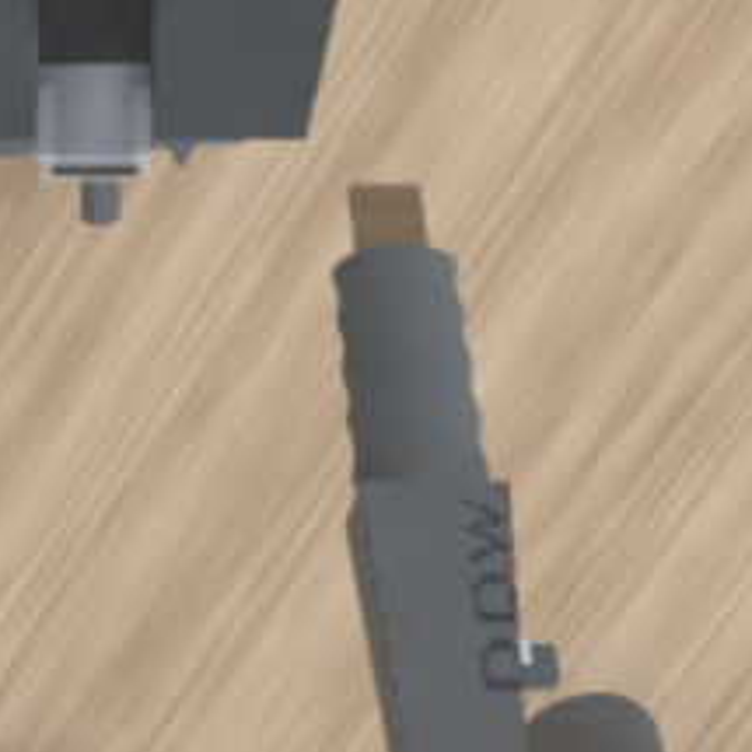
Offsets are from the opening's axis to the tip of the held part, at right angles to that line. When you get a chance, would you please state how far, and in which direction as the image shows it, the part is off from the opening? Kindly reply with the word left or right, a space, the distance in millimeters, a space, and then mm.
right 24.8 mm
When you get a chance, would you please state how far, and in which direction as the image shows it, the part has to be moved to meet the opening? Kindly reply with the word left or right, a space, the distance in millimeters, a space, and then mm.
left 24.8 mm
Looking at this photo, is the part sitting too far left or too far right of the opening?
It's sitting too far right.
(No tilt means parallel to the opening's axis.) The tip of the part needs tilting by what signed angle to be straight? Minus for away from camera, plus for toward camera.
+6°
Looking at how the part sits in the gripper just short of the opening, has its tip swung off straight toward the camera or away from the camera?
Its tip has swung 6° away from the camera.
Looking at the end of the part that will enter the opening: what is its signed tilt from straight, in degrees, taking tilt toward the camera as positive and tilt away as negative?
-6°
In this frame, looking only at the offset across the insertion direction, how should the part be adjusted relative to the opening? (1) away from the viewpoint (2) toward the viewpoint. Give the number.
2
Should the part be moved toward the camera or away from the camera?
toward the camera
